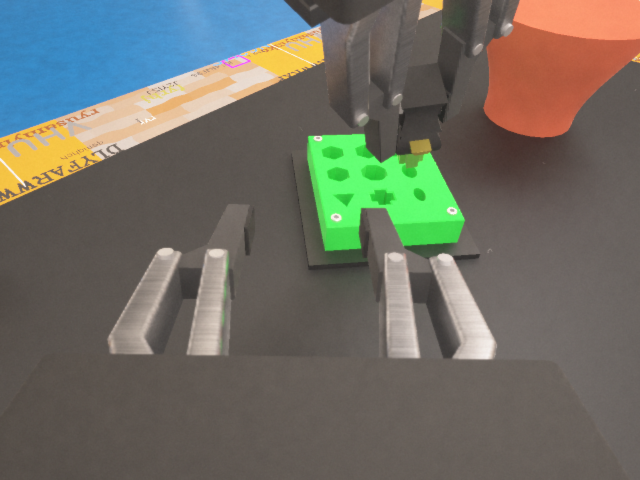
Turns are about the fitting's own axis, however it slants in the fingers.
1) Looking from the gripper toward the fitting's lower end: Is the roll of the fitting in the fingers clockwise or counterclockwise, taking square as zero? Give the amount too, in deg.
Clockwise, 29 degrees
